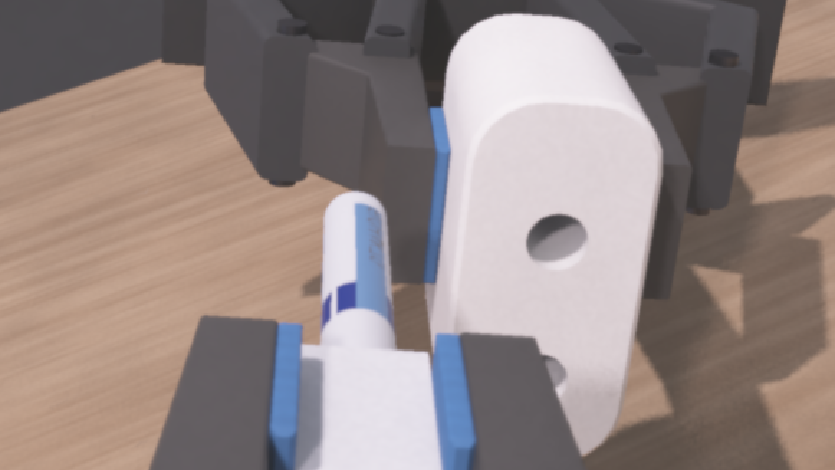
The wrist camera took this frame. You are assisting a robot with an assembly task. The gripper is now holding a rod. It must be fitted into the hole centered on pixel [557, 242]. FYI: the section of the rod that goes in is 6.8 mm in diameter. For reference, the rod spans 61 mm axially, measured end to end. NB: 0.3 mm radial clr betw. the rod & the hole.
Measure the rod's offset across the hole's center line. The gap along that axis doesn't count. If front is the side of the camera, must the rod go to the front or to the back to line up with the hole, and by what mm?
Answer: To the back, 12 mm.
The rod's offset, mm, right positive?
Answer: -22 mm
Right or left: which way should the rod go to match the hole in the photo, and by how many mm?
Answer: Right, 22 mm
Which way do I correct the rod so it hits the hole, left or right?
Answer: right
